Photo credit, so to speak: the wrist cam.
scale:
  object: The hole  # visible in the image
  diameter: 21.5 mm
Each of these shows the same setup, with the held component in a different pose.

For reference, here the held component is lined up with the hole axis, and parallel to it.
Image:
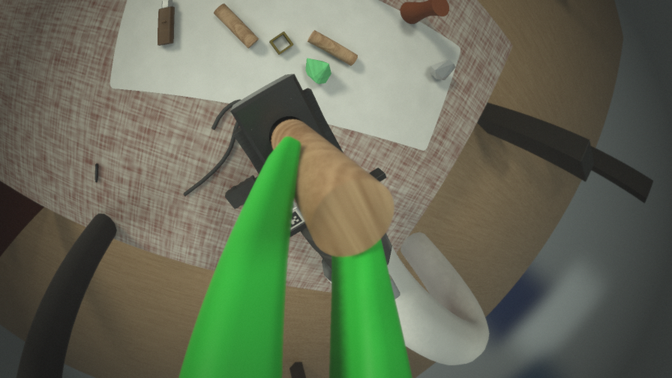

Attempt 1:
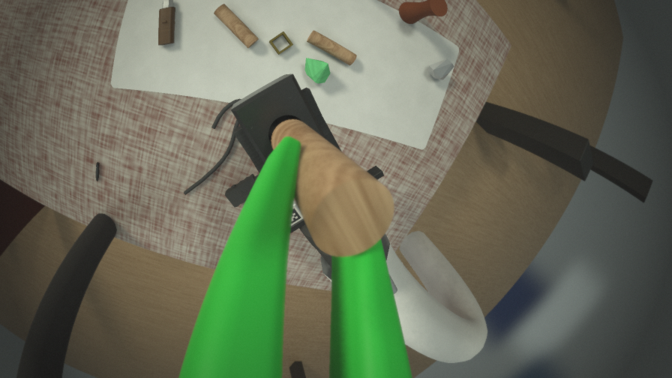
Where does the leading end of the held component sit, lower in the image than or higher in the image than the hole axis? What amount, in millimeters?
0.0 mm
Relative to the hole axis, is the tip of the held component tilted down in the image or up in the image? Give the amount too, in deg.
0 degrees
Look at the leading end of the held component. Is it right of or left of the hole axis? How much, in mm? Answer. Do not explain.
0.1 mm left
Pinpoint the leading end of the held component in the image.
(291, 139)
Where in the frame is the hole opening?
(287, 133)
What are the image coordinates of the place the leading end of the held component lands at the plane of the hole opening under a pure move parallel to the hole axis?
(287, 133)

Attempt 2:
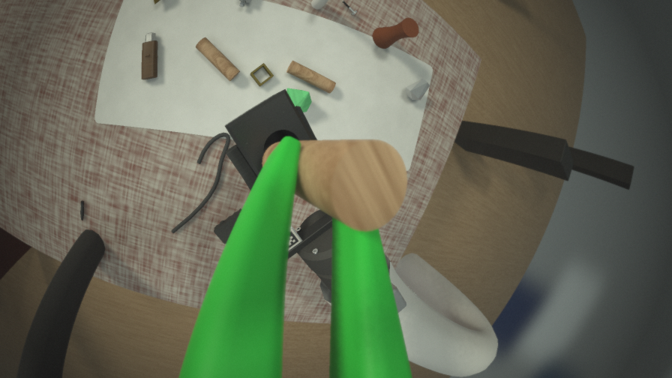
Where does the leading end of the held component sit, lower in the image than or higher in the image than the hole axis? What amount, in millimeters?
5.2 mm lower
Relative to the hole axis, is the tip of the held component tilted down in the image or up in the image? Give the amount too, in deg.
5 degrees down
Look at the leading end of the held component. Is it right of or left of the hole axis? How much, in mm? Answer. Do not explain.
3.2 mm left
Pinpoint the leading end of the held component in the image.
(282, 162)
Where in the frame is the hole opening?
(282, 149)
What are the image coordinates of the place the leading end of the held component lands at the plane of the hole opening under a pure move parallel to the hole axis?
(277, 158)

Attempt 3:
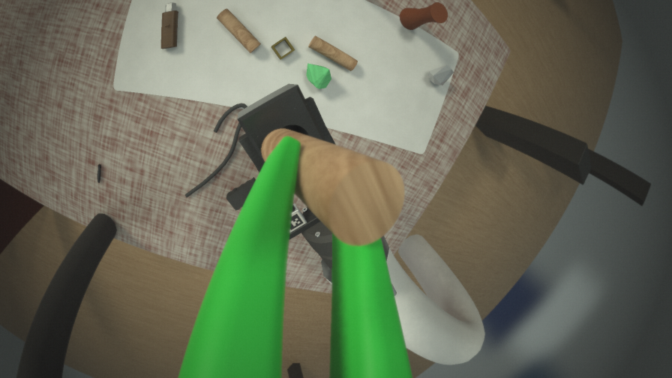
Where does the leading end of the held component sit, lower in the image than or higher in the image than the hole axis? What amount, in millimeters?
2.0 mm higher
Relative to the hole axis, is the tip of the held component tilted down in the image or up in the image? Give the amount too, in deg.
5 degrees down
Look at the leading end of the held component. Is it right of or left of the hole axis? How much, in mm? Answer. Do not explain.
8.4 mm left
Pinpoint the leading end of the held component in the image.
(281, 149)
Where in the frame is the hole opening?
(292, 142)
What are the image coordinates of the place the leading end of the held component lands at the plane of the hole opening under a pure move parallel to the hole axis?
(277, 141)

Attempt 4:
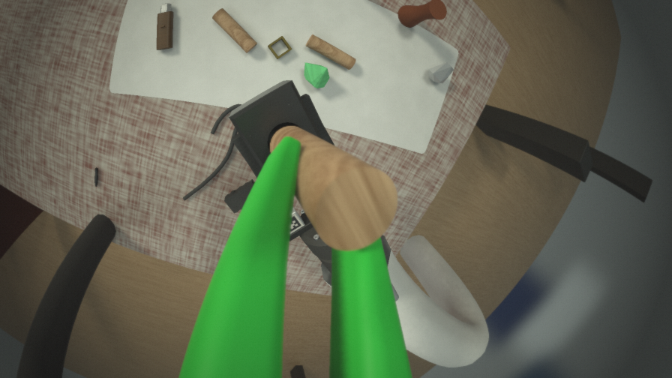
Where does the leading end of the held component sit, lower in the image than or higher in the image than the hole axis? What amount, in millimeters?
0.0 mm
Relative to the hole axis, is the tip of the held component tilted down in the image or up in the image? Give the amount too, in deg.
3 degrees down
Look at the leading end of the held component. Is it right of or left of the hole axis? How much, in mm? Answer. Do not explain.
0.0 mm
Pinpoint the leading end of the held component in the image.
(290, 146)
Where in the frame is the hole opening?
(286, 141)
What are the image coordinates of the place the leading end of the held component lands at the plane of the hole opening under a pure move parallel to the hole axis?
(286, 141)

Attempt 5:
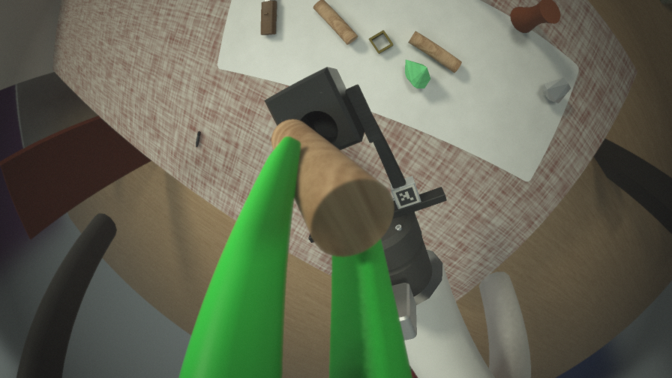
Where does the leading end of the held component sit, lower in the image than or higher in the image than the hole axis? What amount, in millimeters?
3.1 mm lower
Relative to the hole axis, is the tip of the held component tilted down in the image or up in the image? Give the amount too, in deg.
1 degree up
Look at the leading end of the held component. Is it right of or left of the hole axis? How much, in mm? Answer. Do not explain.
11.6 mm left
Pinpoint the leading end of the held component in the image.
(291, 139)
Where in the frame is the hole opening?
(317, 131)
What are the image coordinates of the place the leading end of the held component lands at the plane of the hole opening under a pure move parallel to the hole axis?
(296, 136)

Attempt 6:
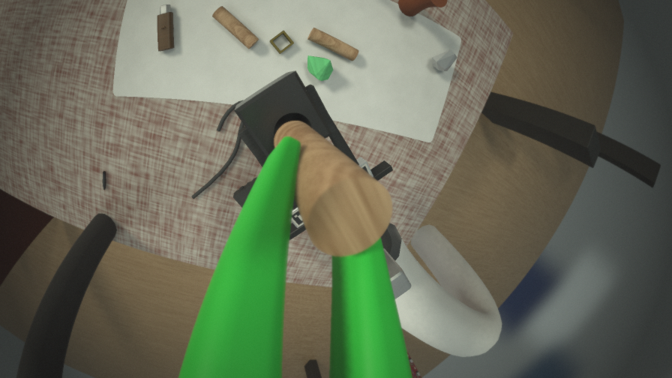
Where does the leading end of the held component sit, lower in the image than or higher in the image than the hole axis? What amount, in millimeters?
2.4 mm lower
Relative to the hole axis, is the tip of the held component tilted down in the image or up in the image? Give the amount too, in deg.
1 degree down
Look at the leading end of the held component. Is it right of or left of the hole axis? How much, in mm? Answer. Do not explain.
1.4 mm left
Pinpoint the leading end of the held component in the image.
(294, 141)
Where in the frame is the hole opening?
(293, 132)
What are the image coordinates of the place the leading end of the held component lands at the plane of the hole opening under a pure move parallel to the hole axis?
(290, 136)

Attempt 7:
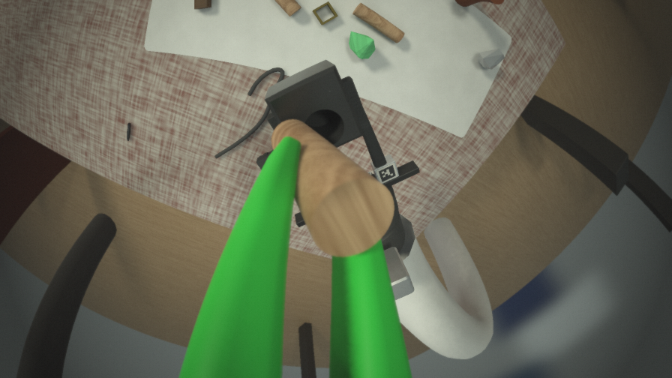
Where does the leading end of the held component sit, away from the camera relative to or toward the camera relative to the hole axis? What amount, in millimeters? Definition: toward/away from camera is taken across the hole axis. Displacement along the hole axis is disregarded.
0.1 mm away
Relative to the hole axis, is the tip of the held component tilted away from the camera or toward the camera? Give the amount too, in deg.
7 degrees away
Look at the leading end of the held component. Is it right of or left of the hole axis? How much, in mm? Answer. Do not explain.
17.4 mm left
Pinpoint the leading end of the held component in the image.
(291, 139)
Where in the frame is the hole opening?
(324, 128)
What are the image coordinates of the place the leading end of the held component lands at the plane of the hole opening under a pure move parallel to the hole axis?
(291, 136)
